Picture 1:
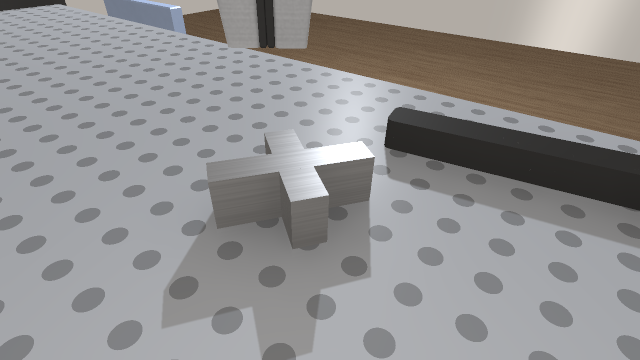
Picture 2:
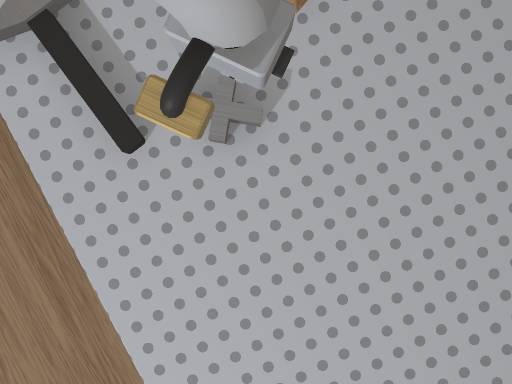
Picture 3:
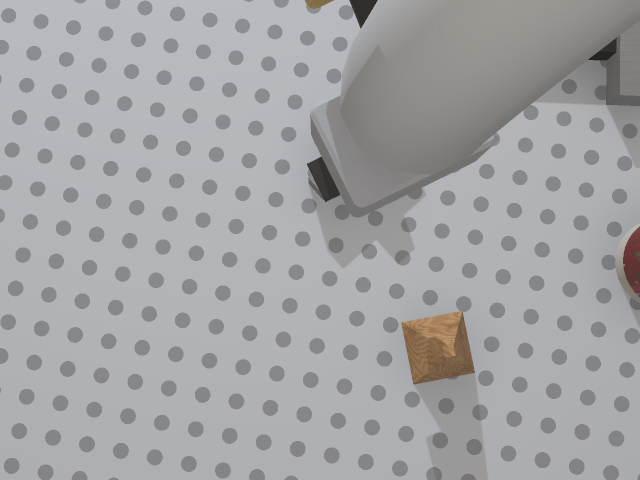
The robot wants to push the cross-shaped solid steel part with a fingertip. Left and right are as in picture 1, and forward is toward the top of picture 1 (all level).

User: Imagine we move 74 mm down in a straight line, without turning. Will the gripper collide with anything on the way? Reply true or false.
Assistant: true
